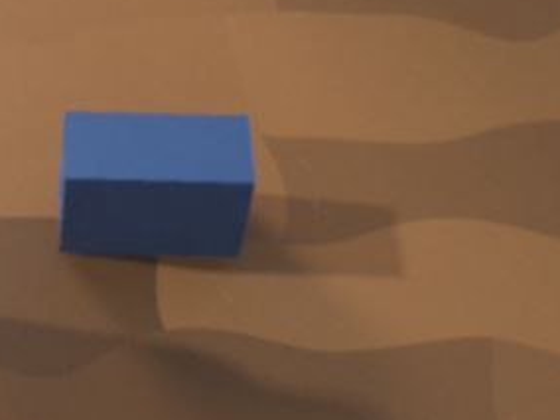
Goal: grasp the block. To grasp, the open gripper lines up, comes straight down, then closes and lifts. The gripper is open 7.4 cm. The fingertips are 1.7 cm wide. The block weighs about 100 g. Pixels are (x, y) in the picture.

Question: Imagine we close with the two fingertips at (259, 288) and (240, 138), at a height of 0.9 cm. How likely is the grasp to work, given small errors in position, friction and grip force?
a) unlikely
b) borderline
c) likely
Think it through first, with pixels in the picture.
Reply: Way in: clear.
The fingers overlap it by 3.8 cm from their tips.
Width at the pads: 3.2 cm
Once gripped, the pads press on it head-on.
Weight: about 100 g
Center of mass: (152, 184), 3.5 cm horizontally from the middle of where it's gripped
The pads can hold that.
Answer: c
